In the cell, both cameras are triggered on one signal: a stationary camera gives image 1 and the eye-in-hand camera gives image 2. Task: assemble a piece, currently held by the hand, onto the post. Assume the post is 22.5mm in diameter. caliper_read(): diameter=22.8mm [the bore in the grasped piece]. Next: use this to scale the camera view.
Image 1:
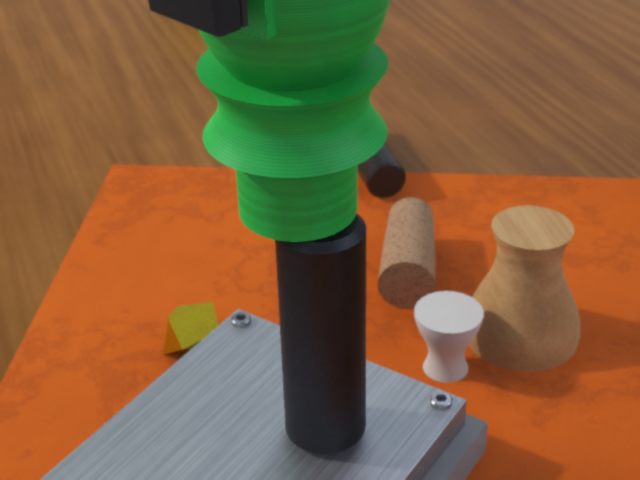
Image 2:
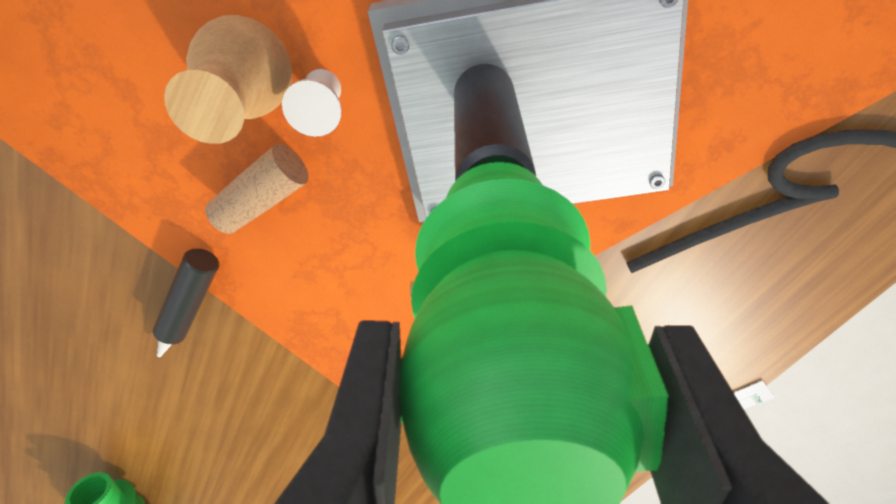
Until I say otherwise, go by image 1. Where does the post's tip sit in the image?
[320, 221]

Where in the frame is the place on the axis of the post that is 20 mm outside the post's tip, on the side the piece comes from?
[318, 148]

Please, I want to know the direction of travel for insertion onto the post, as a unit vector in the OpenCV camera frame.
[0.02, 0.83, 0.56]

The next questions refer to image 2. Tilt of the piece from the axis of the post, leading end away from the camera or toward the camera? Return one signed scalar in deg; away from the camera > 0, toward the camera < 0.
0.0

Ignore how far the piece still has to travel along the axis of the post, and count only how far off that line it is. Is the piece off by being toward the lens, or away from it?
Away from the lens, 7 mm.

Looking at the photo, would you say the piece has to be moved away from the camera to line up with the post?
No

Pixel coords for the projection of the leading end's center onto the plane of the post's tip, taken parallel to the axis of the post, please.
[496, 207]

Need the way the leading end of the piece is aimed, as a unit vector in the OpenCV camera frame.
[0.00, -0.60, 0.80]

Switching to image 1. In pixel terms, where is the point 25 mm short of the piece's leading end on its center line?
[294, 118]

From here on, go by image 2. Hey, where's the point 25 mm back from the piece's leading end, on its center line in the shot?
[503, 263]

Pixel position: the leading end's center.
[496, 208]

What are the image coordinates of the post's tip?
[496, 185]

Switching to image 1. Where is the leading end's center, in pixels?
[298, 209]

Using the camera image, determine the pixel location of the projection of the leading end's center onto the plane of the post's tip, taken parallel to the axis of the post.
[298, 211]
